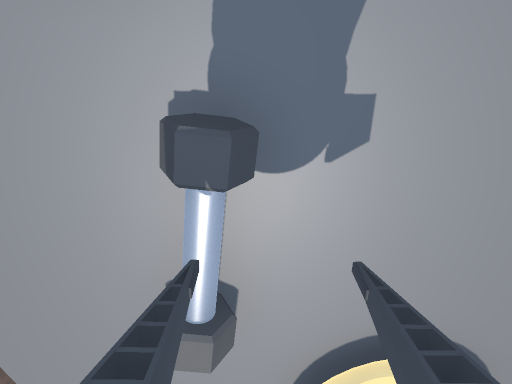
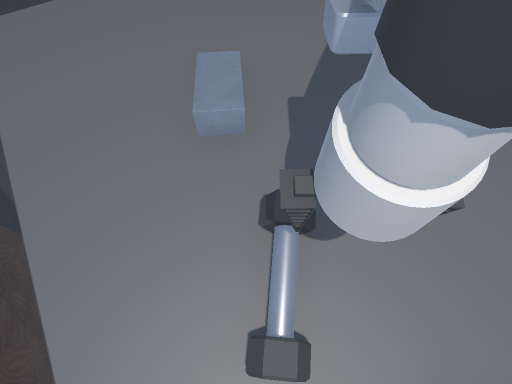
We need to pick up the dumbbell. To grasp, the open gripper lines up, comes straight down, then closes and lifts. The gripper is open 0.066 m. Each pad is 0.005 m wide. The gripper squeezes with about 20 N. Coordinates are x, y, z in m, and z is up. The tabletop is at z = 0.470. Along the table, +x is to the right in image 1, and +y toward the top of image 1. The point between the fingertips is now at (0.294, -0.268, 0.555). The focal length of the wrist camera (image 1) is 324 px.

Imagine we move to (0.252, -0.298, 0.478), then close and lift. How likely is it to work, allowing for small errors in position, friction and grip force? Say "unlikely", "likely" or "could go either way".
likely

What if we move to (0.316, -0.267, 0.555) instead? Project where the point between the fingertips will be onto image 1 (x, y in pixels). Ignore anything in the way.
(327, 261)

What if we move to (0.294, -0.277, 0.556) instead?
(275, 281)

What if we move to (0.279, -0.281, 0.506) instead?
(244, 234)

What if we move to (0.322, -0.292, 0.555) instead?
(335, 308)

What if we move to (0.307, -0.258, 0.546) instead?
(303, 234)

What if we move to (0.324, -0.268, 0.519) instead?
(328, 225)

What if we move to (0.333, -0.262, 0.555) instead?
(366, 253)

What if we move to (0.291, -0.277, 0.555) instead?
(268, 281)
